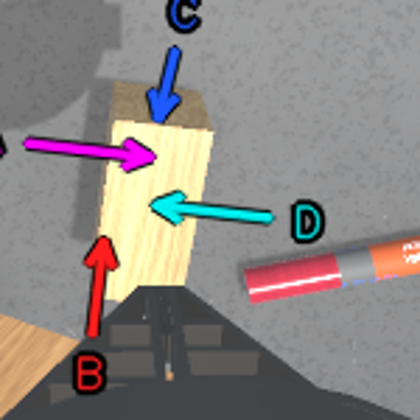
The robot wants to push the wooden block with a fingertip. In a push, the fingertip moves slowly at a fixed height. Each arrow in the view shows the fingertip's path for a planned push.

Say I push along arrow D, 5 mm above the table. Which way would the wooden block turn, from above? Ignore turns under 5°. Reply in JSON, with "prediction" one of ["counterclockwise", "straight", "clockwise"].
{"prediction": "clockwise"}
